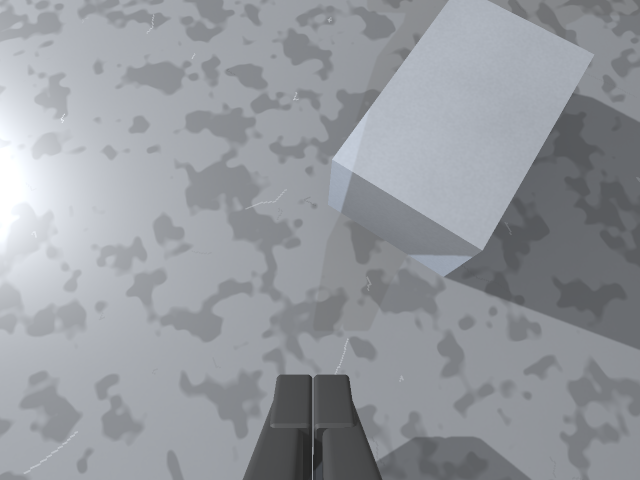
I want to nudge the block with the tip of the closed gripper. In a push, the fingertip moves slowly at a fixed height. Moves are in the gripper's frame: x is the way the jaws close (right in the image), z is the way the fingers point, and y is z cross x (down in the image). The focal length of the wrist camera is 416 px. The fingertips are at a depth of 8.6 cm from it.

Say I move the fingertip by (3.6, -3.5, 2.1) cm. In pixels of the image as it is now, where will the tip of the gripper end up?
(468, 215)

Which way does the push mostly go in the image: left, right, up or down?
up

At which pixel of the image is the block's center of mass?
(451, 135)

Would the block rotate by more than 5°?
Yes.

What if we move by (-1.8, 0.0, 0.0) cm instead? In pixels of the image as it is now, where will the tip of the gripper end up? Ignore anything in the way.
(224, 403)

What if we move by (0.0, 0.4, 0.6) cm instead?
(312, 400)
